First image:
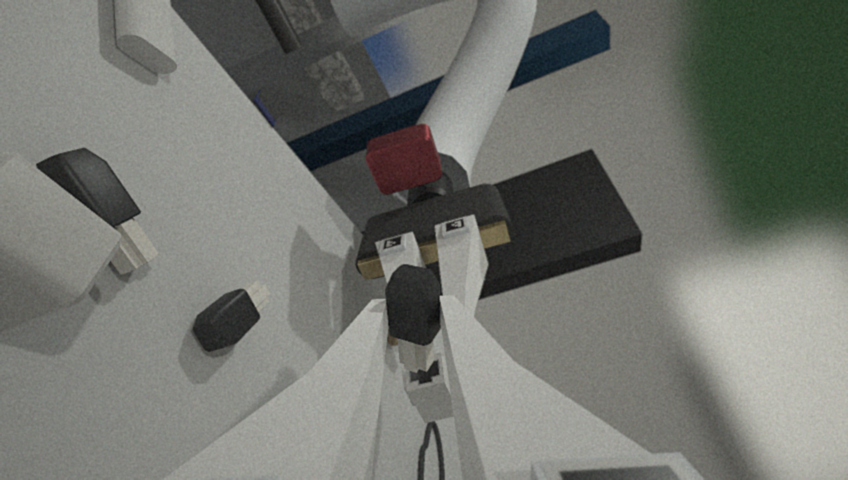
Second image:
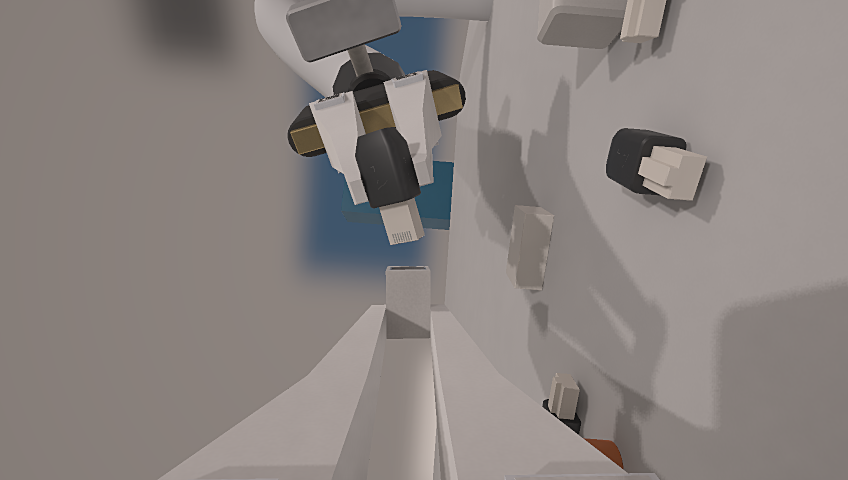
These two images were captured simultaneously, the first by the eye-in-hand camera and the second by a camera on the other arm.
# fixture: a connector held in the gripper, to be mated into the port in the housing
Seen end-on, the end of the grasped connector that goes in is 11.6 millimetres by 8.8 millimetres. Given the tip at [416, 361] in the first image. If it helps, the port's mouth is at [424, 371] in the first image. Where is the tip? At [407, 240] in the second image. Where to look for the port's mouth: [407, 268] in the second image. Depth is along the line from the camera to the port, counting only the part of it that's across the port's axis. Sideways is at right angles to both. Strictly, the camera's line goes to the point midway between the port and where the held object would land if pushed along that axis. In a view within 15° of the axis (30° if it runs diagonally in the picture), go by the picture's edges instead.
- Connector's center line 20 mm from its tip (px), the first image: [414, 320]
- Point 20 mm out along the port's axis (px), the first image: [408, 339]
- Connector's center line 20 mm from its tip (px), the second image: [392, 188]
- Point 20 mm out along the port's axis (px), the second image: [407, 213]
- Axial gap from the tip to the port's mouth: 10 mm
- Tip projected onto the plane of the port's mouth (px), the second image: [408, 267]
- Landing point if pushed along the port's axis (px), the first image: [424, 377]
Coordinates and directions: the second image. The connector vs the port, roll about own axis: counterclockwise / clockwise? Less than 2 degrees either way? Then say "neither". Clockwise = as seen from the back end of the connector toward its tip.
Clockwise
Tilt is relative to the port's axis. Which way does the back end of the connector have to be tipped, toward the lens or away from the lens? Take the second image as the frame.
Away from the lens
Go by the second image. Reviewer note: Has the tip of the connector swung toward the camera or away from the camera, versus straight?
The tip has swung 8° away from the camera.
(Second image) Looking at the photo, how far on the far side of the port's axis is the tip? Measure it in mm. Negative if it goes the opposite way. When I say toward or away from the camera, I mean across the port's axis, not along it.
3
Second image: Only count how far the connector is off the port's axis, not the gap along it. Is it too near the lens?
No
